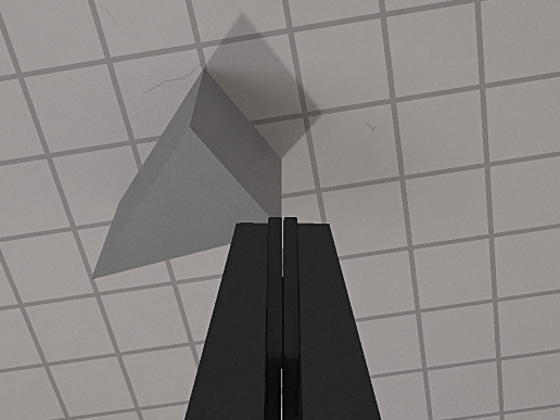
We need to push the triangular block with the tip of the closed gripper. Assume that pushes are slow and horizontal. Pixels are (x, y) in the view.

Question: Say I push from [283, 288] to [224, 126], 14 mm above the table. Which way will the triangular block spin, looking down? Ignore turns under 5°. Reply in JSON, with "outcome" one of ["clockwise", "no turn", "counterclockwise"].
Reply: {"outcome": "counterclockwise"}
